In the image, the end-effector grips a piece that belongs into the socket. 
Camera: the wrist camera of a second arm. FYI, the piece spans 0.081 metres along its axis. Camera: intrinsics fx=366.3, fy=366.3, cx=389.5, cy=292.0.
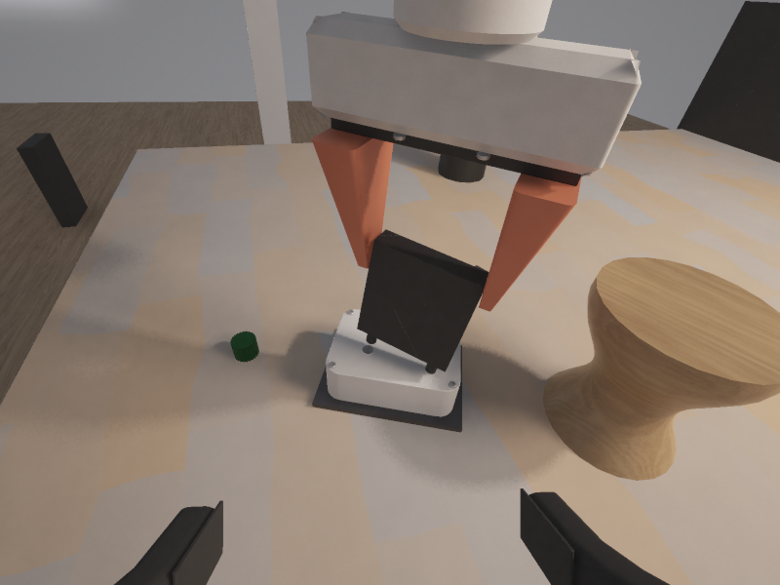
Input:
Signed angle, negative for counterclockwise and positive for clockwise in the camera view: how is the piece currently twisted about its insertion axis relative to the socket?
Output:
16°

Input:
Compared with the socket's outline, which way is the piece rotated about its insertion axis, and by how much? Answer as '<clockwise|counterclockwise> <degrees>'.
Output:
clockwise 16

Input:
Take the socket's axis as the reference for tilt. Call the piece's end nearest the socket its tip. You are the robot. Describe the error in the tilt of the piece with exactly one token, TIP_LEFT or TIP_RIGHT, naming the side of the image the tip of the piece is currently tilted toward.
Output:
TIP_LEFT

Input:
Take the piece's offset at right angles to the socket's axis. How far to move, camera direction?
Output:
3.5 mm away from the camera.
